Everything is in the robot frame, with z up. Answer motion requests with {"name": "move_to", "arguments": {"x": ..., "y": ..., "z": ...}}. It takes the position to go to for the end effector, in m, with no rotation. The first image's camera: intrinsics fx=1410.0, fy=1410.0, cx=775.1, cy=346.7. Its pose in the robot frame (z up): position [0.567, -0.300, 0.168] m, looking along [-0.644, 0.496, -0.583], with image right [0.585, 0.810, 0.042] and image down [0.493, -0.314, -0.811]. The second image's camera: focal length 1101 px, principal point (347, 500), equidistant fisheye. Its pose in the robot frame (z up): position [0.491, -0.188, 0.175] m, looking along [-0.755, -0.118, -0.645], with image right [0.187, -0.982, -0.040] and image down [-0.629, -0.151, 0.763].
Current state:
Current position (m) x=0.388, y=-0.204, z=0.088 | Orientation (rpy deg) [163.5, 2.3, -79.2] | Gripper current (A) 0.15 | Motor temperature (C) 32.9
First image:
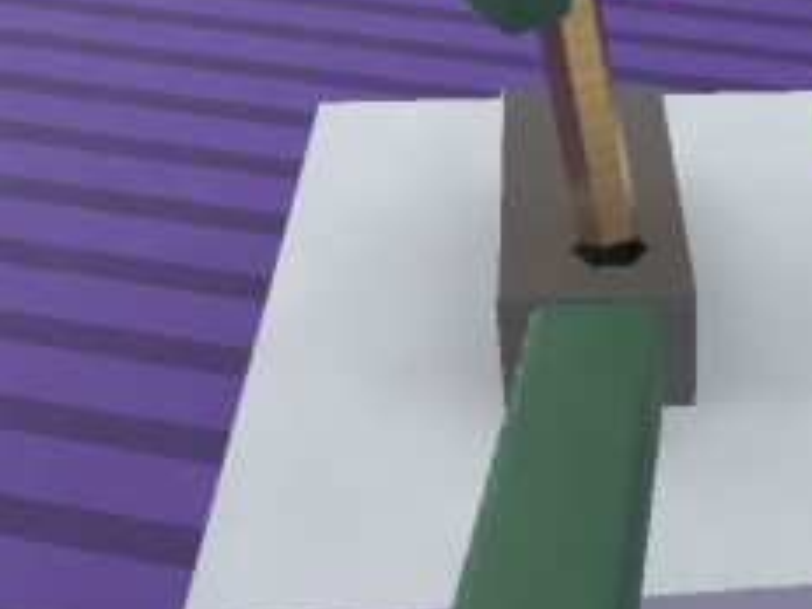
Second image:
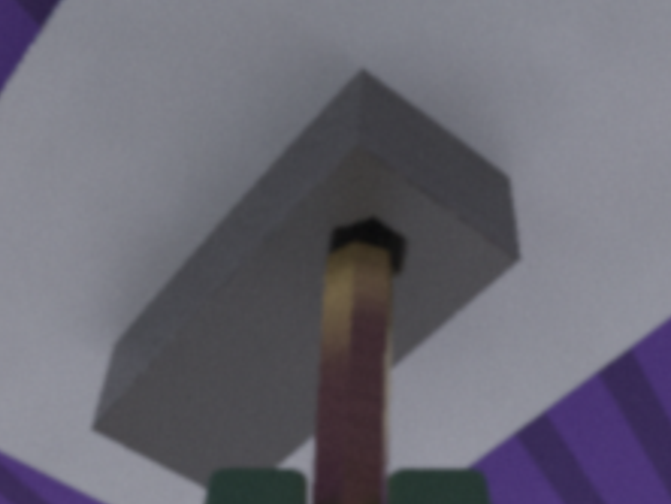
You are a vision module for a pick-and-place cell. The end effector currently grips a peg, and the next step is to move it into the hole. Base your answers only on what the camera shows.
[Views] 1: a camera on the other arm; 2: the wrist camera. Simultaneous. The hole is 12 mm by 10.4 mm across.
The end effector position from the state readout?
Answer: x=0.388, y=-0.204, z=0.088

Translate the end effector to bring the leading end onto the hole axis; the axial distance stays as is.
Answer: {"name": "move_to", "arguments": {"x": 0.389, "y": -0.205, "z": 0.088}}

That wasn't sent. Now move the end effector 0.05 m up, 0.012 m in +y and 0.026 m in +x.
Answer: {"name": "move_to", "arguments": {"x": 0.414, "y": -0.192, "z": 0.138}}
